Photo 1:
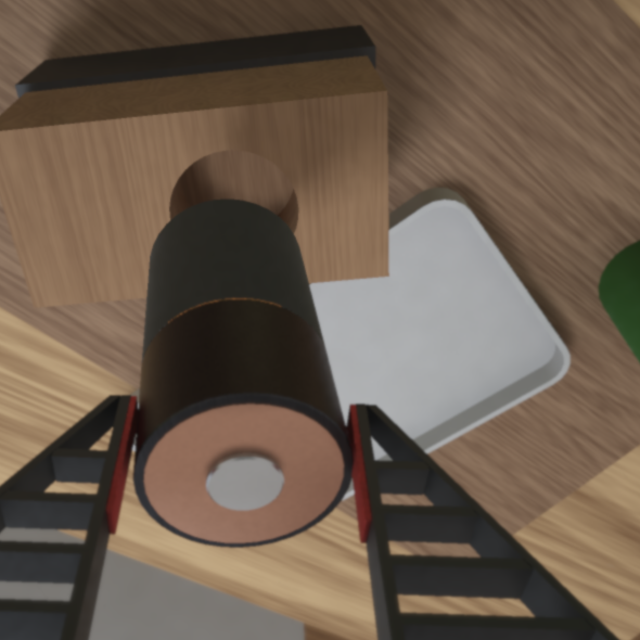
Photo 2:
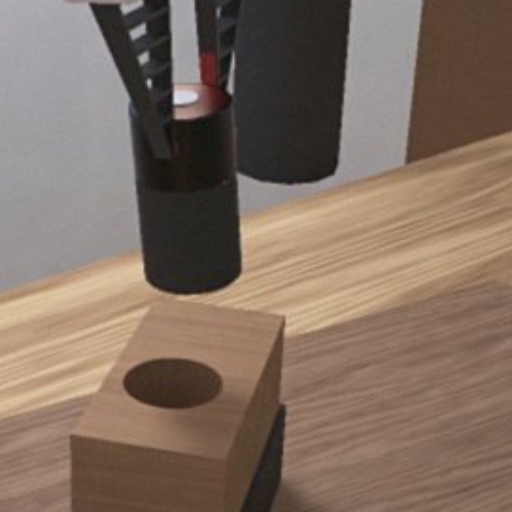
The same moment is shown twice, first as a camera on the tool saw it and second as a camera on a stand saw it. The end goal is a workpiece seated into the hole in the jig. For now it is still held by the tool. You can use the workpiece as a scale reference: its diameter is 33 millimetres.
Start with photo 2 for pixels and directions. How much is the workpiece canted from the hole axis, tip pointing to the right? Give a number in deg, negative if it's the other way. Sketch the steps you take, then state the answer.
Tip at (193, 271)
50 mm back along its center line: (182, 133)
If it were straight, that would be at (197, 129)
The difference has a component of 14.8 px to the left
At about 3.15 px/mm, that's 14.8 / 3.15 = 4.7 mm
Its back end leans asin(4.7 / 50) = 5° that way, so its tip points to the right
Final answer: 5

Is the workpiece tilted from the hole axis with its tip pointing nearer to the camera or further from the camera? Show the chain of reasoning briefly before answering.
If it were straight, the workpiece would be seen about 64° from end-on
It's seen about 61° from end-on
Its back end leans 64 - 61 = 3° nearer to the camera, so its tip points further from the camera
Final answer: further

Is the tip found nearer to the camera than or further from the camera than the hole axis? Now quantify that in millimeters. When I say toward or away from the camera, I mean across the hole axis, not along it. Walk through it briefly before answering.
Photo 2: tip at (193, 271), hole at (173, 382)
Photo 1: tip at (226, 267), hole at (234, 213)
Let g be the gap along the axis, d the offset away from photo 2's camera, and s the offset to the right in photo 2
s ≈ 5.8 mm
In photo 2 it looks 37.4 mm out along the axis: 0.86 g + 0.51 d = 37.4
In photo 1 it looks -0.7 mm across the axis (right is positive): -0.9 d - 0.43 s = -0.7
Solving: g = 44.7 mm, d = -2.0 mm
Final answer: nearer, 2.0 mm
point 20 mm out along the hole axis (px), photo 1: (231, 245)
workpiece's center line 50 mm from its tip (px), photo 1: (240, 427)
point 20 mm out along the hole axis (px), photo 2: (174, 332)
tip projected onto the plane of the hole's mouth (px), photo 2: (189, 385)
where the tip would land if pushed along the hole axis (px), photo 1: (233, 192)

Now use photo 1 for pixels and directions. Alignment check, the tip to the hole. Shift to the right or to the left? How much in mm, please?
right, 0.7 mm
